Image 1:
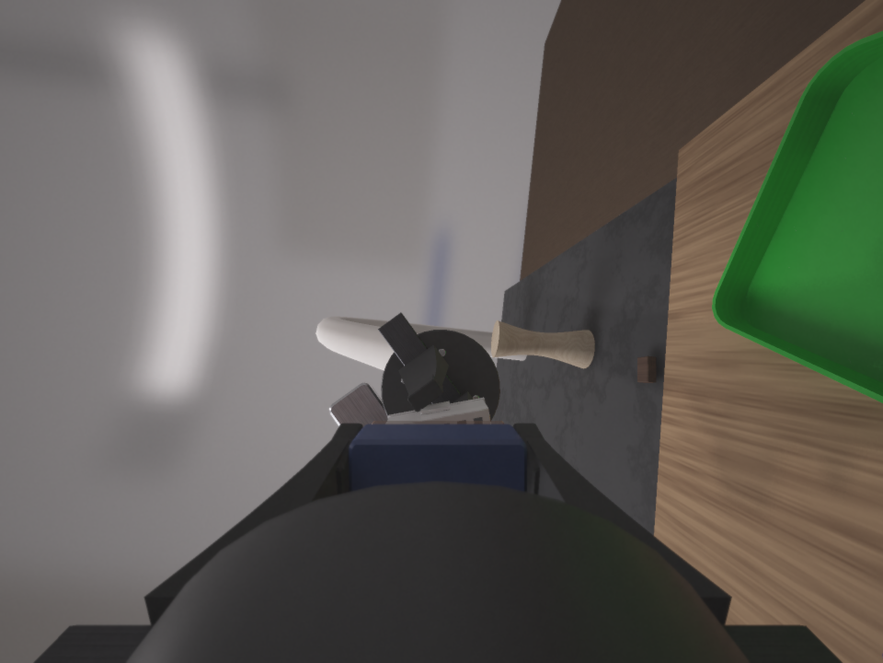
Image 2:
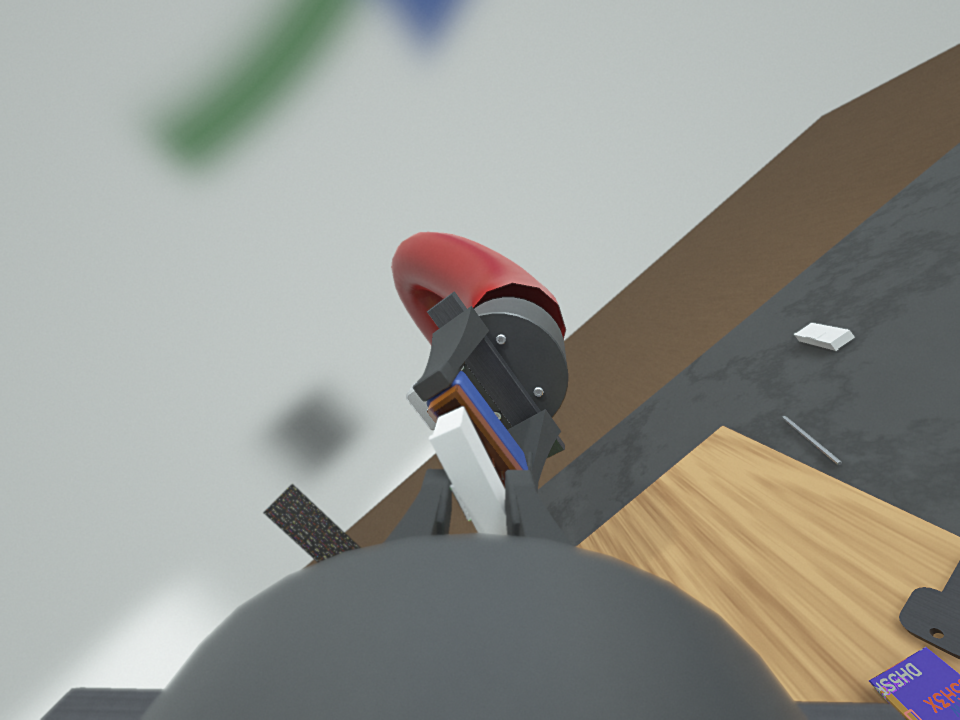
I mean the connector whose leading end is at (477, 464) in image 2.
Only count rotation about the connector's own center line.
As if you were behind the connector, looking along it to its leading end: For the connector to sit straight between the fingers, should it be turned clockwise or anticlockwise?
Clockwise
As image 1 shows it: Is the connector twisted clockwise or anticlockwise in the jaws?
Clockwise
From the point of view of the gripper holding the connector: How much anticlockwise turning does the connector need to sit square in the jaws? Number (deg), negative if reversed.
-26
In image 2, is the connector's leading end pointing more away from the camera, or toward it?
Away
